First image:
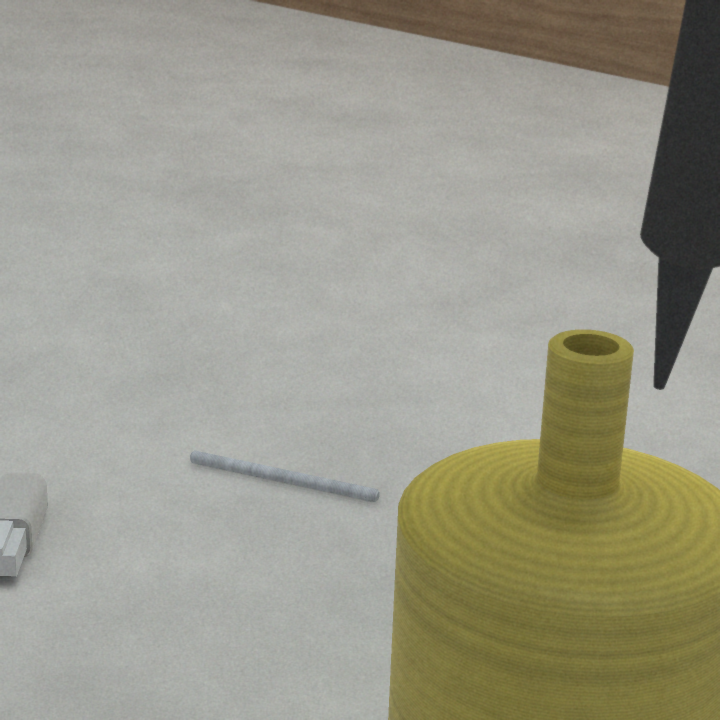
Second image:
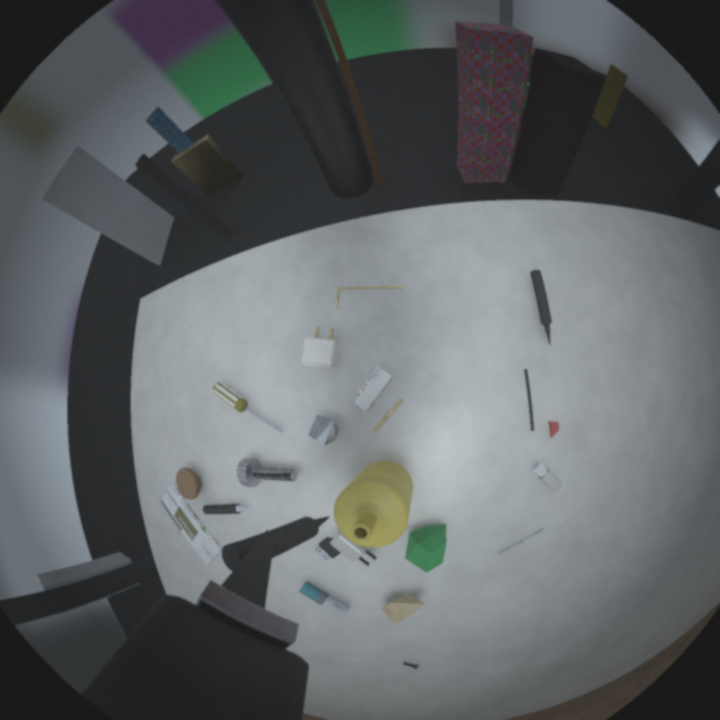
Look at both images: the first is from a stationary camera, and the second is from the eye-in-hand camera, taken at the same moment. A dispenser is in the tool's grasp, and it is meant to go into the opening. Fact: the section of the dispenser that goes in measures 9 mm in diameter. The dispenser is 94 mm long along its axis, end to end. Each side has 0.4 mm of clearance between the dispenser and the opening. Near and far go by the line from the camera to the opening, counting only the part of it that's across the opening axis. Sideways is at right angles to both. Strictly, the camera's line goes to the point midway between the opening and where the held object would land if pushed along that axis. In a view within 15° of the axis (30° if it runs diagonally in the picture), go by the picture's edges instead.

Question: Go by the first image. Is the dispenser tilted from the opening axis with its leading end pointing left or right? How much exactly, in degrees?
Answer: Left, 4.3 degrees
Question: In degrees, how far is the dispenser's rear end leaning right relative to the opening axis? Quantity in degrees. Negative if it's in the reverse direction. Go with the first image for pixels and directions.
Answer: 4.3
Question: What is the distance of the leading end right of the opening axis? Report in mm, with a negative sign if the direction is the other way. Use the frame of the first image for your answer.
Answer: 11.8
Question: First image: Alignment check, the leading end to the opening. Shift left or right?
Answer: Left
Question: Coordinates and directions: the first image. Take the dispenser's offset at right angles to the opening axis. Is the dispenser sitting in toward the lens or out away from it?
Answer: in
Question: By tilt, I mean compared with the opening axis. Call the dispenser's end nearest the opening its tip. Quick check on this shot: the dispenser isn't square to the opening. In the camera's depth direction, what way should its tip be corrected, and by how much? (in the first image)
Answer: Toward the camera, 9.7°
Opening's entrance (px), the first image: (591, 344)
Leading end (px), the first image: (659, 386)
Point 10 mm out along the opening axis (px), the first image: (596, 290)
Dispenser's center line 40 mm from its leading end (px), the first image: (708, 159)
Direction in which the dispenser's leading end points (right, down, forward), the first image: [-0.07, 0.83, 0.55]
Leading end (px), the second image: (328, 517)
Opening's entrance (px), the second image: (360, 533)
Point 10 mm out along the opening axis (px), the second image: (357, 539)
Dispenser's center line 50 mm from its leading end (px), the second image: (286, 537)
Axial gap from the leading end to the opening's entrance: 3.5 mm
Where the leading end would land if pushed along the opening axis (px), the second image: (330, 515)
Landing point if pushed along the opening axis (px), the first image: (656, 406)
